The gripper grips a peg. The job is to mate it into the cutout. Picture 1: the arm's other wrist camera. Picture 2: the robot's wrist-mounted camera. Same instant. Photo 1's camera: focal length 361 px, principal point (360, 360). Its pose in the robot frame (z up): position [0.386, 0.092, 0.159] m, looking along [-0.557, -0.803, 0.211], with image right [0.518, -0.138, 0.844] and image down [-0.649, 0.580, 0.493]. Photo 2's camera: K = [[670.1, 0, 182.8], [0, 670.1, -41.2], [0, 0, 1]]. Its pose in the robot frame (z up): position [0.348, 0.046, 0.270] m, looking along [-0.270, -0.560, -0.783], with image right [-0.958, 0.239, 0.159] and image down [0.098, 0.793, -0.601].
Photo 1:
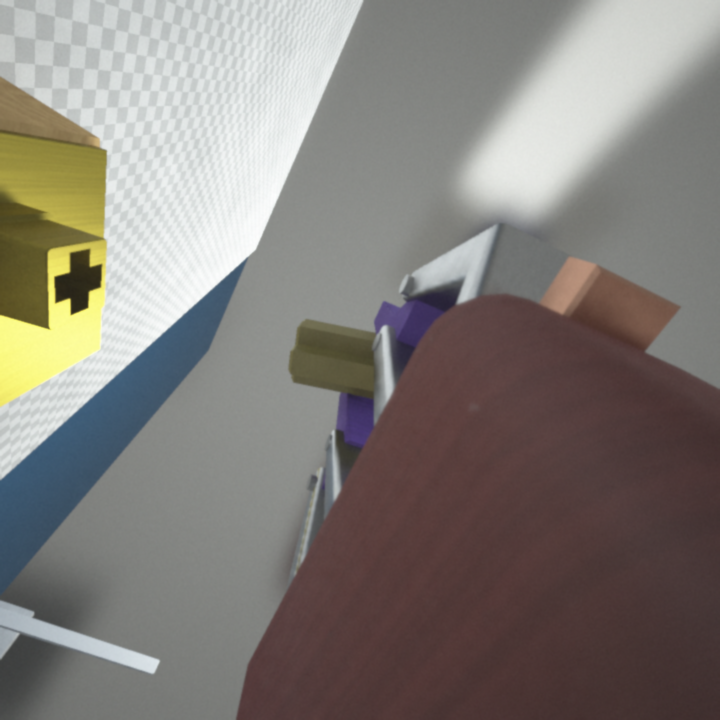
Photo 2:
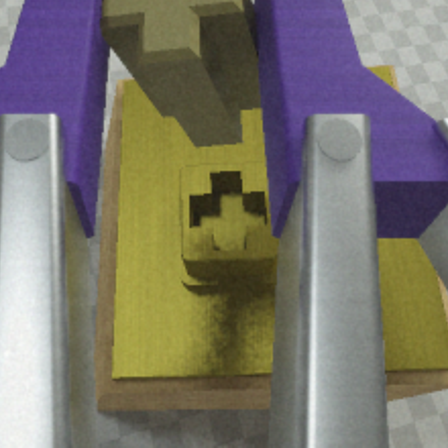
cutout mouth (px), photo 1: (80, 282)
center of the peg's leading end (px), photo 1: (296, 350)
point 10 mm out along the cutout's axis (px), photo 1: (114, 293)
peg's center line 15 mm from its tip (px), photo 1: (341, 359)
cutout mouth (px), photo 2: (227, 209)
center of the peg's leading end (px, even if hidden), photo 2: (217, 92)
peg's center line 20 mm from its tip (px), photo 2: (194, 44)
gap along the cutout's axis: 67.2 mm
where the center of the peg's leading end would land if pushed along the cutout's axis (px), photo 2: (227, 209)
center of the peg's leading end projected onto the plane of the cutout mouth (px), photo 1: (79, 282)
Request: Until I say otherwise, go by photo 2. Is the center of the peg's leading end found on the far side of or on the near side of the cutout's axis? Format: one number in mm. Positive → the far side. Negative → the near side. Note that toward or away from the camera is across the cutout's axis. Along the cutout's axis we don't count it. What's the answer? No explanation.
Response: -0.1
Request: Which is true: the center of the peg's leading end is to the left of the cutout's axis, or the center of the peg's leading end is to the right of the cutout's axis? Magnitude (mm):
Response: 0.0 mm
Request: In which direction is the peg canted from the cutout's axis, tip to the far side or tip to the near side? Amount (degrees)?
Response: 4 deg to the far side
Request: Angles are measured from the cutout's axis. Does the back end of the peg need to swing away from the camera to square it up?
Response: Yes
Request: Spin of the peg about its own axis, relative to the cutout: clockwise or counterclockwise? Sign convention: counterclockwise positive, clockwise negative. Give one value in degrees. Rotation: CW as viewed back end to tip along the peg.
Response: -1
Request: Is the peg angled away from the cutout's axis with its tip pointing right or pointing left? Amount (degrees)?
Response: 9 deg right
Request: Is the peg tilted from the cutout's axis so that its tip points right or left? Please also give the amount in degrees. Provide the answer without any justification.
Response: 9 deg right
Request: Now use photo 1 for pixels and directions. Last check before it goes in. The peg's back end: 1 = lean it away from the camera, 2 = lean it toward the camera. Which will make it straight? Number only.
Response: 1
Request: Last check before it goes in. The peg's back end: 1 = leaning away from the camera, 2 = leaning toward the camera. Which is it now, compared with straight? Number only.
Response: 2
